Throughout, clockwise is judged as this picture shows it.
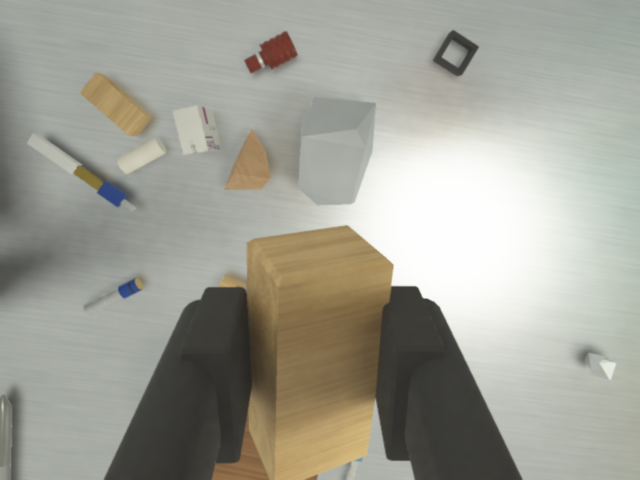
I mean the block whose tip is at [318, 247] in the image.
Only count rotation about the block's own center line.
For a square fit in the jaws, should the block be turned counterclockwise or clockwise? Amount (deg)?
clockwise, 24°
